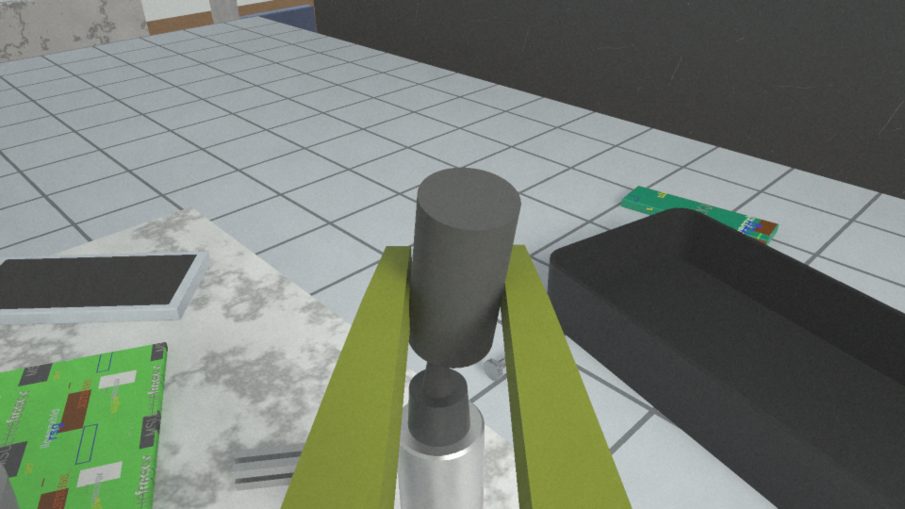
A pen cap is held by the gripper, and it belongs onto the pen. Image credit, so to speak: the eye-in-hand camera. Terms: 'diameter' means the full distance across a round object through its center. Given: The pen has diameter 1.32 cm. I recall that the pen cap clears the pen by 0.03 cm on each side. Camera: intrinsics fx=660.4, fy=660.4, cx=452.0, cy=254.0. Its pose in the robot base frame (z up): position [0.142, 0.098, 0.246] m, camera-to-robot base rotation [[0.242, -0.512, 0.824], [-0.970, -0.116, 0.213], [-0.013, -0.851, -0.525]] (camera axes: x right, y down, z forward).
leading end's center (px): [450, 335]
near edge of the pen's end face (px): [437, 367]
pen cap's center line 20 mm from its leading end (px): [461, 251]
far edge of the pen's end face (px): [437, 354]
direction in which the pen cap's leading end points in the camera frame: [-0.10, 0.75, 0.66]

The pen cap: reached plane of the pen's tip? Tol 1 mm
no
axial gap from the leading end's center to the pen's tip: 11.5 mm
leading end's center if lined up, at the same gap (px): [435, 314]
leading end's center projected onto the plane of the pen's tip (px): [451, 382]
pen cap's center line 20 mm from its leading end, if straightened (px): [448, 238]

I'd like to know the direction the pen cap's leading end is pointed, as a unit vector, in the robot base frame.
[0.14, 0.15, -0.98]

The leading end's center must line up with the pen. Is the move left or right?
left

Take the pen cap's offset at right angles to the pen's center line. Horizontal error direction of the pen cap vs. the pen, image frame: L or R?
R

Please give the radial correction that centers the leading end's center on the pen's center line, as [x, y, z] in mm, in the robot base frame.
[5.5, 4.2, 0.0]

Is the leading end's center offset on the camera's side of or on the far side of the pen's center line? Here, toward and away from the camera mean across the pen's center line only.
camera's side

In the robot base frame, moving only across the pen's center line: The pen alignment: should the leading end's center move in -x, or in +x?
+x

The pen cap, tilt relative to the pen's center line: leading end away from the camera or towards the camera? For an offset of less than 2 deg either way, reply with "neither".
away
